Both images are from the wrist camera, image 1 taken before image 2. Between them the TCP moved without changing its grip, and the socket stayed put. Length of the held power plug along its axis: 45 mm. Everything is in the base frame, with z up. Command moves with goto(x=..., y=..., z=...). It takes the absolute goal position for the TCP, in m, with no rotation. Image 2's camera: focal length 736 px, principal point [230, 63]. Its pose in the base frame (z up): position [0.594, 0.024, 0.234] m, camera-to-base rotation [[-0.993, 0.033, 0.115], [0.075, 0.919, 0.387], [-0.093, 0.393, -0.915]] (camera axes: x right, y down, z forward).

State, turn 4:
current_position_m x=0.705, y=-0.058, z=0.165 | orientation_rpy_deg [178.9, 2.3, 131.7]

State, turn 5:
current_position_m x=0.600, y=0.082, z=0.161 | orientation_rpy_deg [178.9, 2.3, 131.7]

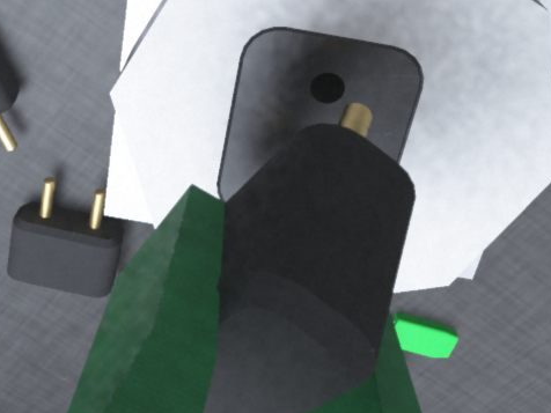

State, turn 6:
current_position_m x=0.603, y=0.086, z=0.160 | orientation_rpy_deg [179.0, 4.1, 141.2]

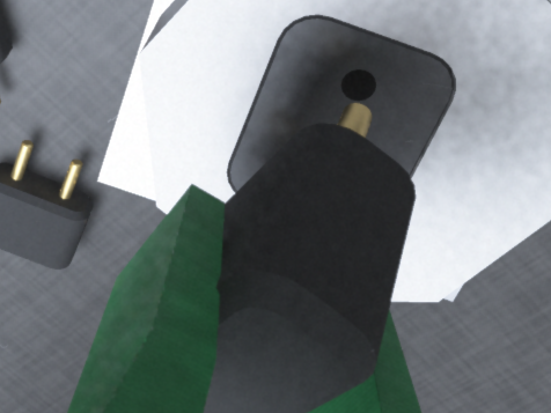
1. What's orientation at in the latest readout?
[179.0, 4.1, 141.2]

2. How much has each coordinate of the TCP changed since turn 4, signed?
x=-0.102, y=0.144, z=-0.005
